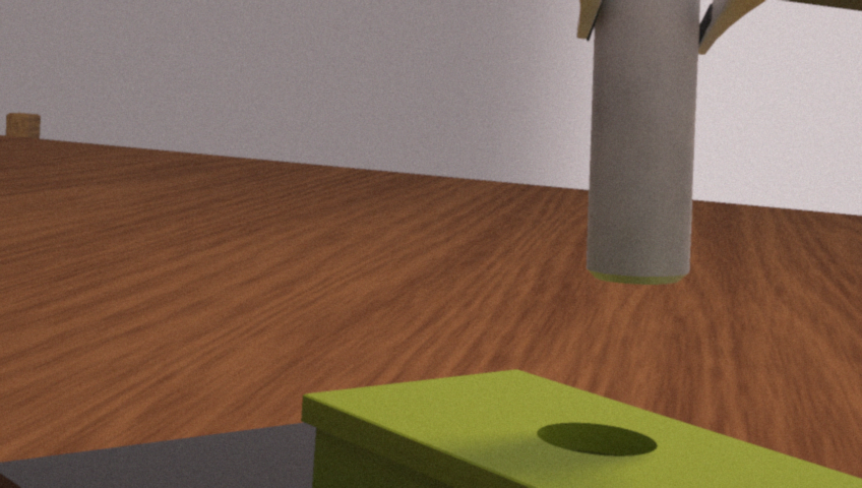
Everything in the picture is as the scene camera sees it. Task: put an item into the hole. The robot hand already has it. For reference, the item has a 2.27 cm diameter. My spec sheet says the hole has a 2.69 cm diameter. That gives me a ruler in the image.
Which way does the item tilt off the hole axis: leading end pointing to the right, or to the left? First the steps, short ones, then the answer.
Leading end at (637, 278)
50 mm back along its center line: (645, 51)
If it were straight, that would be at (659, 51)
The difference has a component of 13.4 px to the left
At about 4.64 px/mm, that's 13.4 / 4.64 = 2.9 mm
Its top leans asin(2.9 / 50) = 3° that way, so its leading end points to the right
Final answer: right
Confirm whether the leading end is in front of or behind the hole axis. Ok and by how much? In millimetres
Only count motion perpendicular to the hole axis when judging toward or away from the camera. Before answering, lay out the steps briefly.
Leading end at (637, 278), hole at (596, 438)
Gap along the axis ≈ 36.4 mm
Pushed straight in, it lands at (621, 438)
Its miss has a component of 3.4 px away from the viewer
Scale that way ≈ 1.14 px/mm
Offset = 3.4 / 1.14 = 3.0 mm
Final answer: 3.0 mm behind
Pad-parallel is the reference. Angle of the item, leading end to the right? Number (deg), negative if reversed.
6
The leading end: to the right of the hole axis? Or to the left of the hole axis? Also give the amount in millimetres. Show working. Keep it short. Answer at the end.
Leading end at (637, 278), hole at (596, 438)
Gap along the axis ≈ 36.4 mm
Pushed straight in, it lands at (621, 438)
Its miss has a component of 24.7 px to the right
Scale that way ≈ 4.5 px/mm
Offset = 24.7 / 4.5 = 5.5 mm
Final answer: 5.5 mm right
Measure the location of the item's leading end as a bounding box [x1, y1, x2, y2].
[595, 272, 679, 284]
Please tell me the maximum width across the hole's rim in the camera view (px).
121
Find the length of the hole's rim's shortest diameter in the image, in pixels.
31
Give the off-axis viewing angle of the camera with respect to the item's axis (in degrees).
82
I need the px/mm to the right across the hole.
4.5
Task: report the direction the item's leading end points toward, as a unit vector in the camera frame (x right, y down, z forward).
[-0.02, 0.99, 0.10]
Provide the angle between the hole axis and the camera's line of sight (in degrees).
75
